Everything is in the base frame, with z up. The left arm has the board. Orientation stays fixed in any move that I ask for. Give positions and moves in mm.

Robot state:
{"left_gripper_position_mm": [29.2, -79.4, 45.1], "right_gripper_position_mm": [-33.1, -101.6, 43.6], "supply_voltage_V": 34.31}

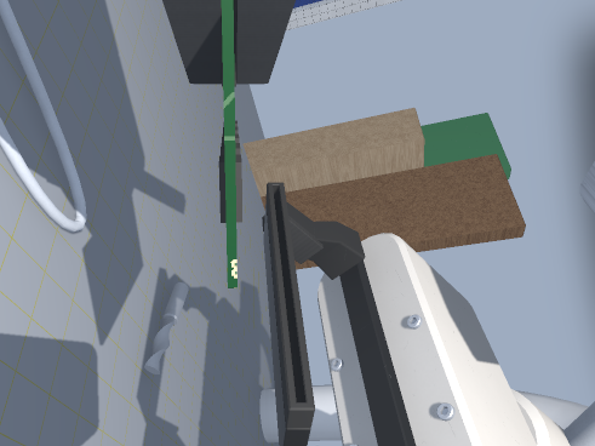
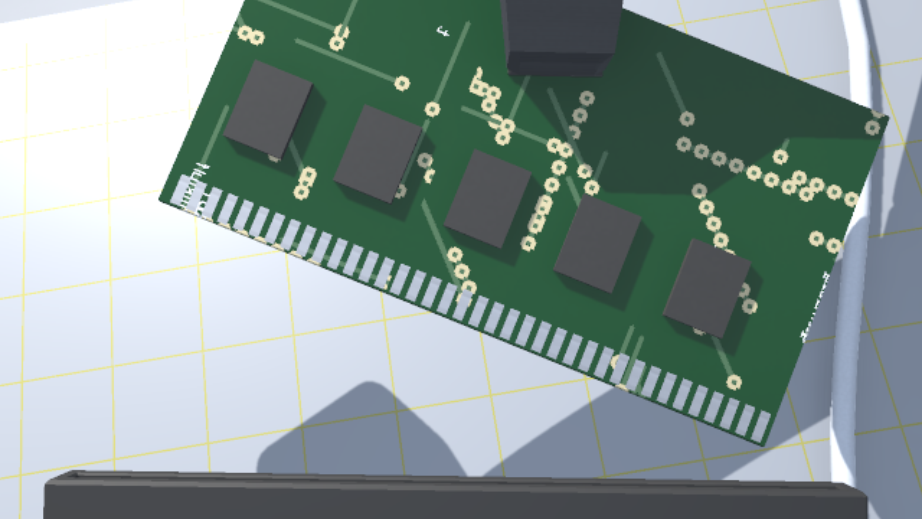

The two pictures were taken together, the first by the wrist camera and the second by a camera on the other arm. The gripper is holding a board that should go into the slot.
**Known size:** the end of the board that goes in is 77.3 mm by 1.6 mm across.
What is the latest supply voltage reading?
34.31 V
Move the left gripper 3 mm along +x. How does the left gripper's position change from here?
[3.0, 0.0, 0.0]
